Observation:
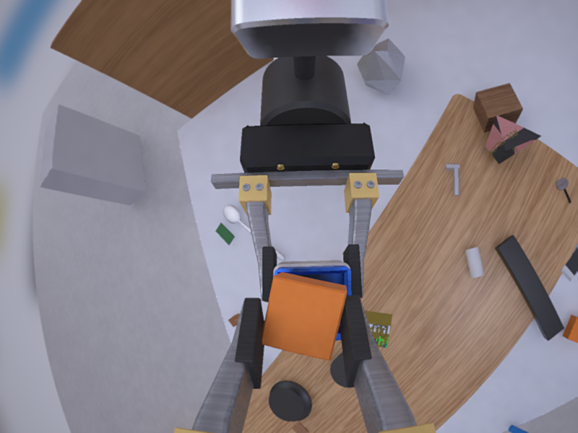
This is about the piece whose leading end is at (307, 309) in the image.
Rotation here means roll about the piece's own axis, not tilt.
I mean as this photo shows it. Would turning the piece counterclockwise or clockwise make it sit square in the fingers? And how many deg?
Counterclockwise, 13°

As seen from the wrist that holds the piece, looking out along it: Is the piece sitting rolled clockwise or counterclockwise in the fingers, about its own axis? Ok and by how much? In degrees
Clockwise, 13°

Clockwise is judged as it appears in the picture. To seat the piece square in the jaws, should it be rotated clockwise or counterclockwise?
Counterclockwise

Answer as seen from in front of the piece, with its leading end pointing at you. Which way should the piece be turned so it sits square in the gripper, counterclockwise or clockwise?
Clockwise
